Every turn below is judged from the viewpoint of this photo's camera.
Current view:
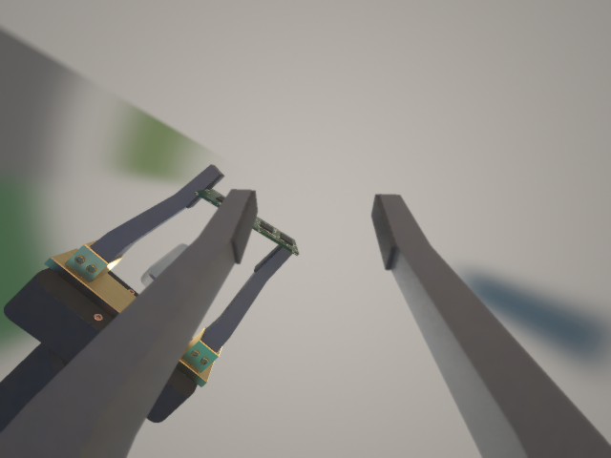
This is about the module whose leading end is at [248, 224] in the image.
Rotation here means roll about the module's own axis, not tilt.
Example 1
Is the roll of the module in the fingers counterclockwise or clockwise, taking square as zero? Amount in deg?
counterclockwise, 13.7°
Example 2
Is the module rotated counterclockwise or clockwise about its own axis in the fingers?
counterclockwise
